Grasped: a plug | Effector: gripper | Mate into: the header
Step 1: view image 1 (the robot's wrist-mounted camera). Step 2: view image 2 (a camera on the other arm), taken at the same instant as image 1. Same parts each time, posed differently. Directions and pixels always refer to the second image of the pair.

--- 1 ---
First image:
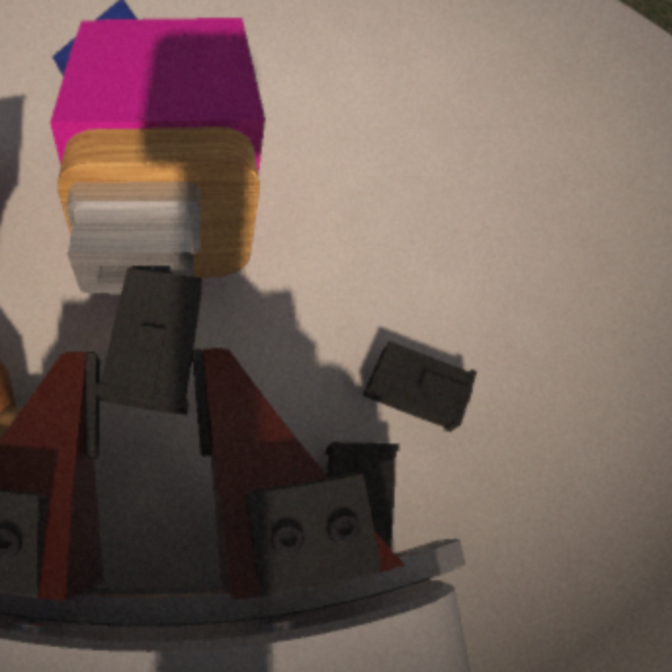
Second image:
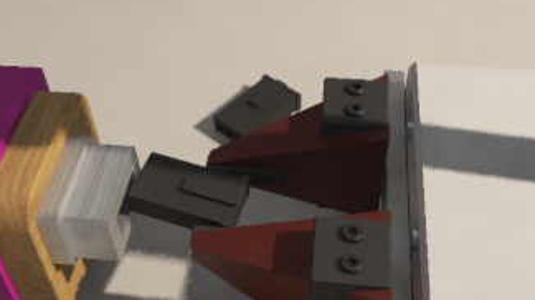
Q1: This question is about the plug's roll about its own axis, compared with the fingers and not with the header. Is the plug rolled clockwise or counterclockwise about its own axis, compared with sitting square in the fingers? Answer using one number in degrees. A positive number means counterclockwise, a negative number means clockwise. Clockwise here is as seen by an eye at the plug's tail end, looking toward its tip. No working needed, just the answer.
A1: 1
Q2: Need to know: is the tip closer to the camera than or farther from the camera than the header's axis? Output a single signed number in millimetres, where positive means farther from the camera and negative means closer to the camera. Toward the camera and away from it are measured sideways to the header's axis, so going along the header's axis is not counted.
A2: 3.7
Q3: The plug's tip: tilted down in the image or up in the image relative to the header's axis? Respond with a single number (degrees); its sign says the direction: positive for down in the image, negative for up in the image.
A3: -12
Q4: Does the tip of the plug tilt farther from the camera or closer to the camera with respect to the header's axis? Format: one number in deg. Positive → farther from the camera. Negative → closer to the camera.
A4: 1
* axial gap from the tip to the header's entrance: 1.8 mm

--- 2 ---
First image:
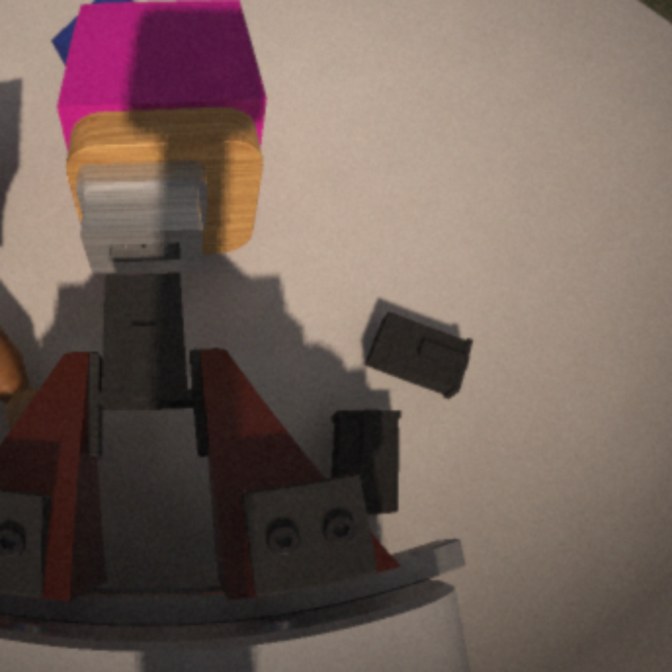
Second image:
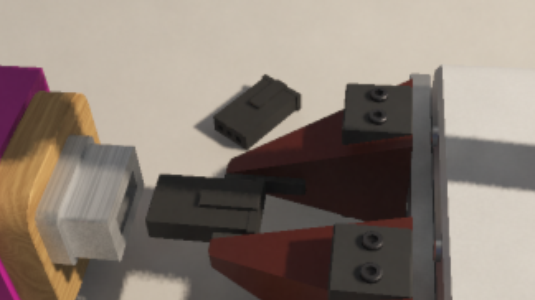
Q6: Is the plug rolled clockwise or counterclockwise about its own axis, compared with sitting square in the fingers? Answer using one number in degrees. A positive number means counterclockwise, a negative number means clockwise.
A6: 0
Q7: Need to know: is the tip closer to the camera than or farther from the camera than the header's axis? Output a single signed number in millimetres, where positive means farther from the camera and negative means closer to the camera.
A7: 0.0
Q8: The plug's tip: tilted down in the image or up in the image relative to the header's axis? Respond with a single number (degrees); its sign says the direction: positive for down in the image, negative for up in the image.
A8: 0
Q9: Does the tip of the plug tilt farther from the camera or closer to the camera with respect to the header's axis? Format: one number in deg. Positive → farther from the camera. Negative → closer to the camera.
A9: 0
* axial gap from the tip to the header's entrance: 7.1 mm

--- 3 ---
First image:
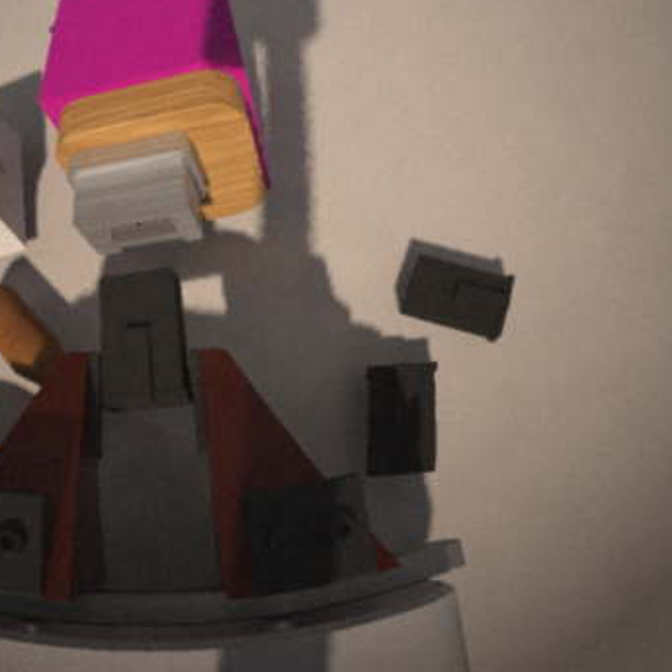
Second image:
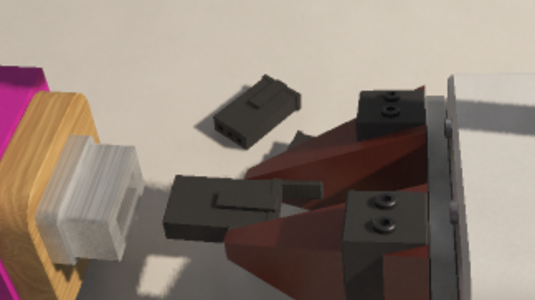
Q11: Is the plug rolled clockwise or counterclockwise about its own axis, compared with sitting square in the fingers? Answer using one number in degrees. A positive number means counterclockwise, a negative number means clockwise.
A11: 14
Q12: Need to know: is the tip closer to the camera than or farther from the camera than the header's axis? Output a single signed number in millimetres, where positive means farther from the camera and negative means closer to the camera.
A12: -0.1
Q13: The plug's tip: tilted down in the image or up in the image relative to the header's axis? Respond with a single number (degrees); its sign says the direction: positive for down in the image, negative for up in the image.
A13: 0
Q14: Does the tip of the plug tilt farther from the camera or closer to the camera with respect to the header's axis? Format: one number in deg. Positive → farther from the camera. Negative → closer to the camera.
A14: 0
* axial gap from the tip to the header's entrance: 11.5 mm

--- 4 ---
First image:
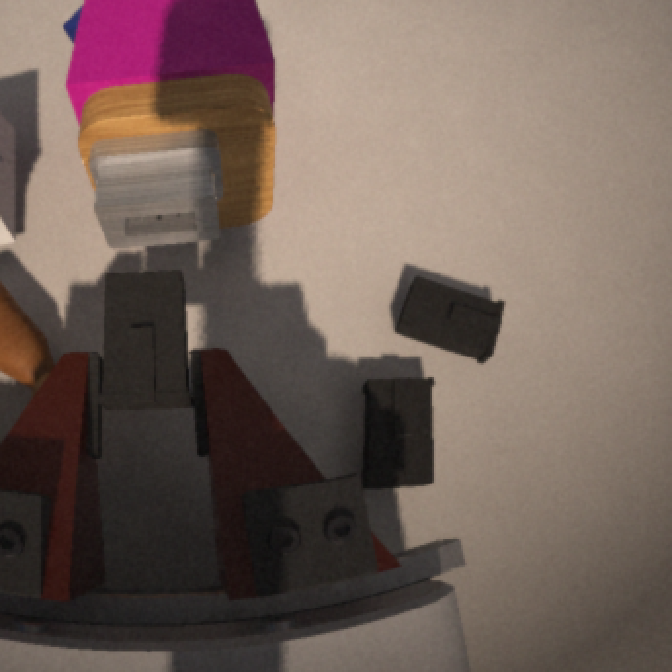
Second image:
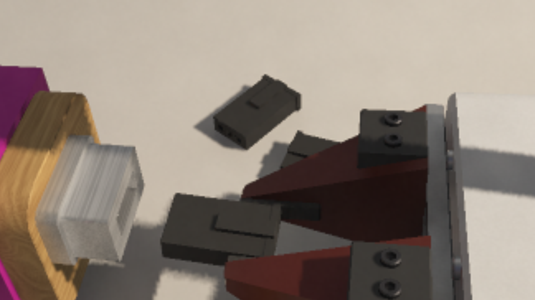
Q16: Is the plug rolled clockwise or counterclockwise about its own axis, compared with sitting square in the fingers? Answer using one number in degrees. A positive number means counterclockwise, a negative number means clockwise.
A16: 6
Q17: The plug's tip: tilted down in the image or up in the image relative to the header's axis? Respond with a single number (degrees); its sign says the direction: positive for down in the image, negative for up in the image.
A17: -3
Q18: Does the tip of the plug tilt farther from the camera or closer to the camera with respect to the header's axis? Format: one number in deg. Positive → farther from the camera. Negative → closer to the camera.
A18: -2
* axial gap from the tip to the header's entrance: 11.4 mm

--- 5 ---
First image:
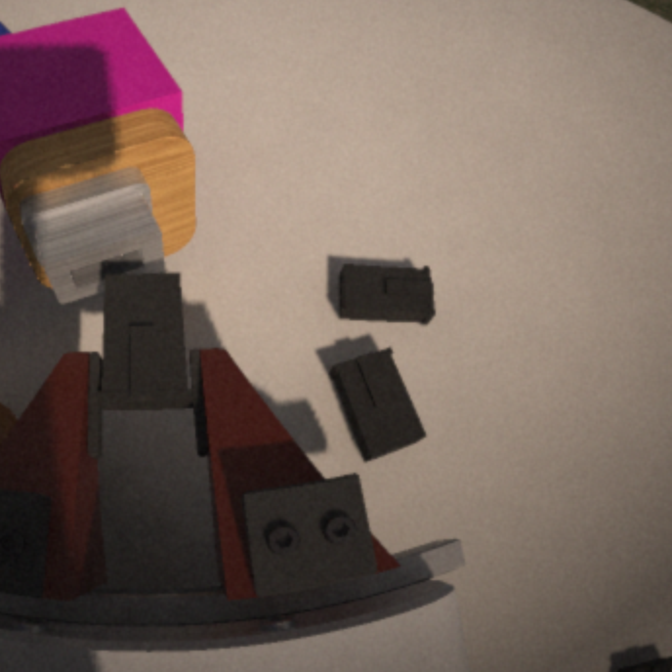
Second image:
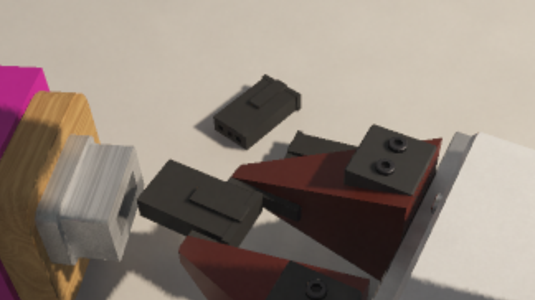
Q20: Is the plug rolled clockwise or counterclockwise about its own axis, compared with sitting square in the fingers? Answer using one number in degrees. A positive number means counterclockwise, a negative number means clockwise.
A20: 0
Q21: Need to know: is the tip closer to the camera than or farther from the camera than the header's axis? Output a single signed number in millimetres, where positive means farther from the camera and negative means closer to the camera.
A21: 3.9
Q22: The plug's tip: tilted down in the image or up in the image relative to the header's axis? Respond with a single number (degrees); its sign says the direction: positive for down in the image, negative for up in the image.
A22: -17
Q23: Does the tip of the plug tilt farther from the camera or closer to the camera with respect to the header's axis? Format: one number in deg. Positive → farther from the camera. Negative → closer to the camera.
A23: 11
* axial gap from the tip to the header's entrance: 5.7 mm

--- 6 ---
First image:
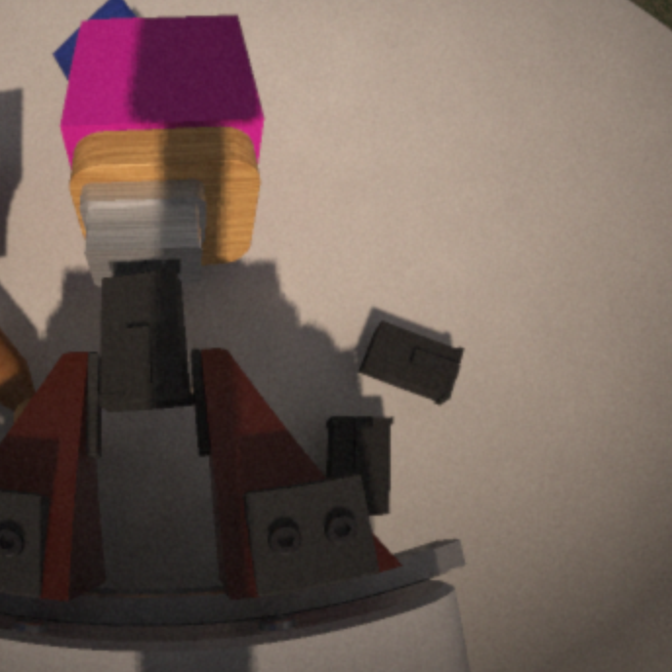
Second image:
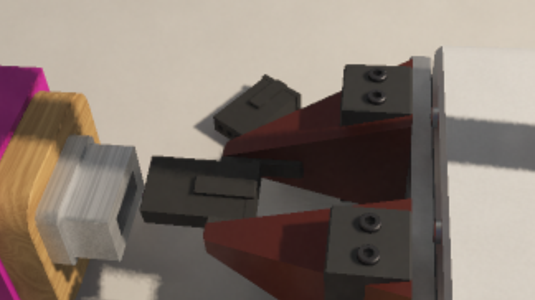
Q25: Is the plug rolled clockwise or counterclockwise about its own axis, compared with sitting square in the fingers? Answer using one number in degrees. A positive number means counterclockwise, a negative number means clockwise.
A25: 12
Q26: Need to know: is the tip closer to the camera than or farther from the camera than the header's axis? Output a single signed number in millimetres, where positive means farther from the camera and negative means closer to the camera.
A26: -5.4
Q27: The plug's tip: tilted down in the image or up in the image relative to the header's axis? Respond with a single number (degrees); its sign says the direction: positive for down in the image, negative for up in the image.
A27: -1
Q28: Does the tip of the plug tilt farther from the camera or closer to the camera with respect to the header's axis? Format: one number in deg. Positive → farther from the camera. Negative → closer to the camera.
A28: -2
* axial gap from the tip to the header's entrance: 6.6 mm
